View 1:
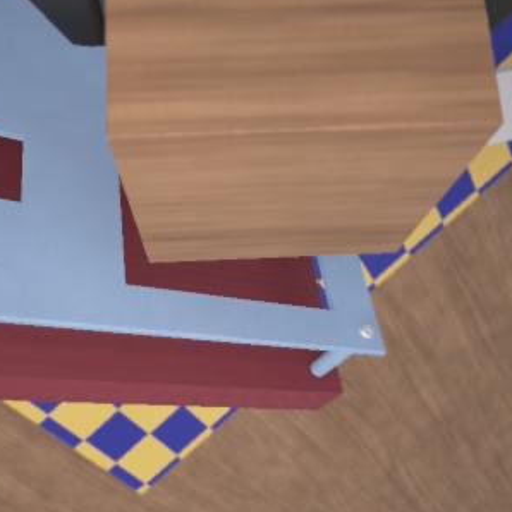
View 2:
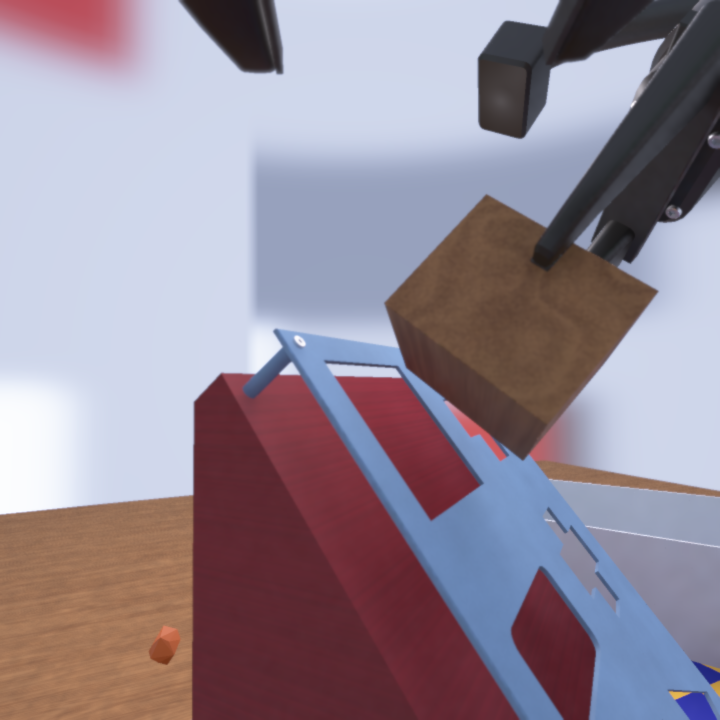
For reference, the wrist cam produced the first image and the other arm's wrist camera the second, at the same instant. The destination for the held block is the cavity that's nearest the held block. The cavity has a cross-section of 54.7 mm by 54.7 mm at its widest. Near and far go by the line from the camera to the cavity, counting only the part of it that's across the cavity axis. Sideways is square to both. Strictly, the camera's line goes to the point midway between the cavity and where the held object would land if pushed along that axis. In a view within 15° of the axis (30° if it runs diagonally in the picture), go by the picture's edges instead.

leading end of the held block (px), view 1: [265, 145]
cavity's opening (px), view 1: [224, 208]
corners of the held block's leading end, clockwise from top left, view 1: [144, 46], [371, 38], [395, 252], [149, 263]
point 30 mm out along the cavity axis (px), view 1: [280, 114]
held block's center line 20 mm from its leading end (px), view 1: [274, 84]
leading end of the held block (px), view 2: [459, 389]
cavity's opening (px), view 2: [411, 427]
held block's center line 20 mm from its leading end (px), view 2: [500, 343]
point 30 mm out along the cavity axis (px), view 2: [482, 370]
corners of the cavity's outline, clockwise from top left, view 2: [323, 359], [398, 365], [484, 483], [431, 521]
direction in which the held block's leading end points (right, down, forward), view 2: [-0.67, 0.73, -0.13]
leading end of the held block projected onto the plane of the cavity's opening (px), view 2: [410, 429]
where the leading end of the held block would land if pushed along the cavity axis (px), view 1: [228, 207]
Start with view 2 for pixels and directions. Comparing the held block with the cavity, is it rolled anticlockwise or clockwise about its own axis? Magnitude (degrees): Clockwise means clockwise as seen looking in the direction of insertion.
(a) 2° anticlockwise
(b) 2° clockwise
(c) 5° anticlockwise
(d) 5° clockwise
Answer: b
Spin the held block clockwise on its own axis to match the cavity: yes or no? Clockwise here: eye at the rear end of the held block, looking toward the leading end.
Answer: no
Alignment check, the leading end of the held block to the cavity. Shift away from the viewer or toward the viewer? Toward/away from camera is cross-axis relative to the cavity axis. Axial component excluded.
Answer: away
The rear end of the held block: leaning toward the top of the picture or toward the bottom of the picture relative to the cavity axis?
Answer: up
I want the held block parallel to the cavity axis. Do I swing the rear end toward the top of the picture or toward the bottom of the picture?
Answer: down
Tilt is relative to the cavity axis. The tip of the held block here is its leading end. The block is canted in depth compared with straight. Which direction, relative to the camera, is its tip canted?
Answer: Toward the camera
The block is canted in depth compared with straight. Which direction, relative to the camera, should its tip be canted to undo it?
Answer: Away from the camera
